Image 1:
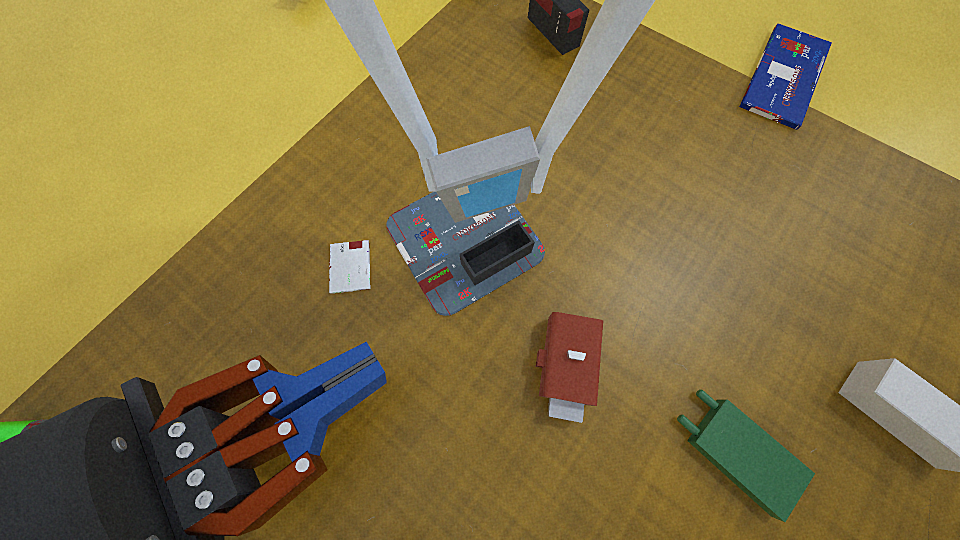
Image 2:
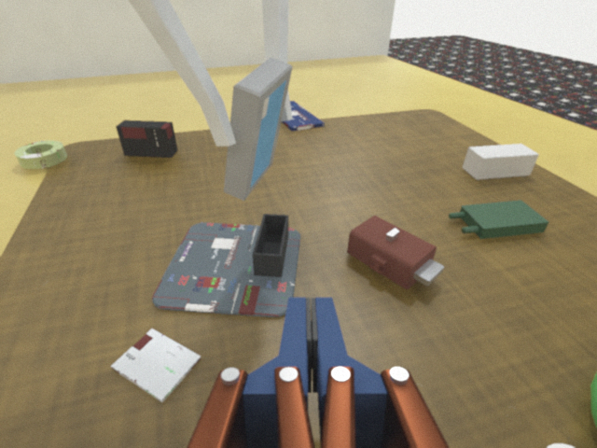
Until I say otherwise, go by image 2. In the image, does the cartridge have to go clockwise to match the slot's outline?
No.

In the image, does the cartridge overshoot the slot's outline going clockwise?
Yes.

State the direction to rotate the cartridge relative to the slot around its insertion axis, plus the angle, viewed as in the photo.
counterclockwise, 15°

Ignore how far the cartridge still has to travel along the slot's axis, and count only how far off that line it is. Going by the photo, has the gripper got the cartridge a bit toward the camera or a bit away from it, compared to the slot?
A bit away from the camera, 2 mm.

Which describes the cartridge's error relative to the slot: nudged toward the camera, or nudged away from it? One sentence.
It's nudged away from the camera.

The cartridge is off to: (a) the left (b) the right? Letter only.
a

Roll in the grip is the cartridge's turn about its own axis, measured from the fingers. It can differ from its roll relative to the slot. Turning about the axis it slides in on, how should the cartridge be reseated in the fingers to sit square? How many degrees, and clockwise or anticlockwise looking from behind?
18 degrees clockwise

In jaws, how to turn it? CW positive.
+18°

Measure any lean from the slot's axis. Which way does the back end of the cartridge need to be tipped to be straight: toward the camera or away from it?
The back end needs to be tipped away from the camera.

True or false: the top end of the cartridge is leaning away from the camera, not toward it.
False

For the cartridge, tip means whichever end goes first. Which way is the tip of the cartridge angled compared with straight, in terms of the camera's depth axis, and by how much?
Away from the camera, 12°

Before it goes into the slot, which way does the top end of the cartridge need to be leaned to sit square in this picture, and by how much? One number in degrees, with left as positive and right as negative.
10°
